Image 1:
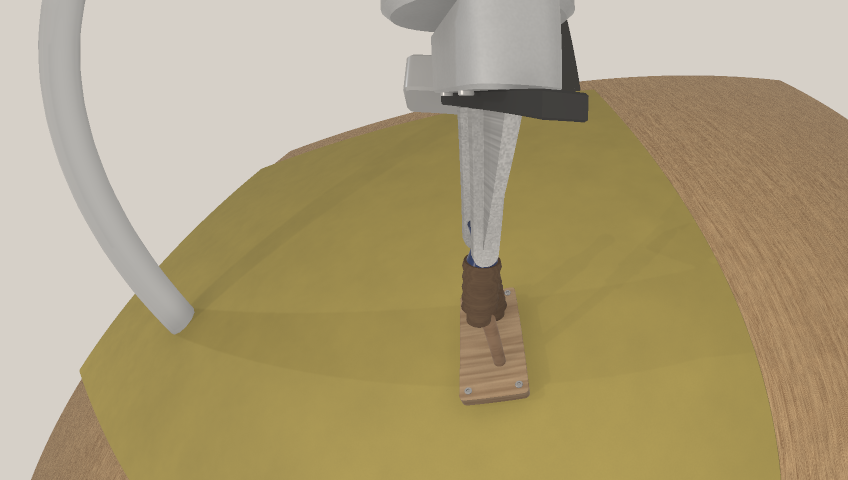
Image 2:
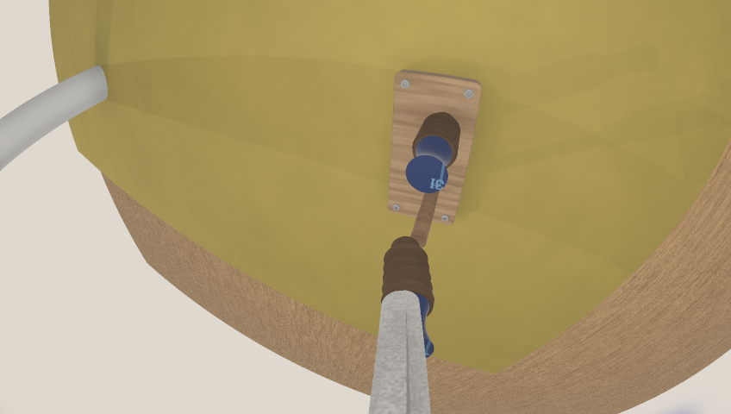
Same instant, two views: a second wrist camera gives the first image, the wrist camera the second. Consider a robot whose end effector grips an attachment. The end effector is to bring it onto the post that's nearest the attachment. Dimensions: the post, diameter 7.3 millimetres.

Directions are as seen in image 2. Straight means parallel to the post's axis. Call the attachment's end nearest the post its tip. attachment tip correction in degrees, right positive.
13
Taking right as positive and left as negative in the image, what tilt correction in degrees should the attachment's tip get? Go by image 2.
13°
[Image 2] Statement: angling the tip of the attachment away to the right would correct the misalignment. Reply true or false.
true
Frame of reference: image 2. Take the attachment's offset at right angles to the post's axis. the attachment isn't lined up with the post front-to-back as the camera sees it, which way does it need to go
forward, toward the camera
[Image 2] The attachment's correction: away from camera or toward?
Toward the camera.
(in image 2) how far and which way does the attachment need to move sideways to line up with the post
4 mm right
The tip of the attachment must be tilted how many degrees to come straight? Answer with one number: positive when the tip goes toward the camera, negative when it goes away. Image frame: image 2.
+14°
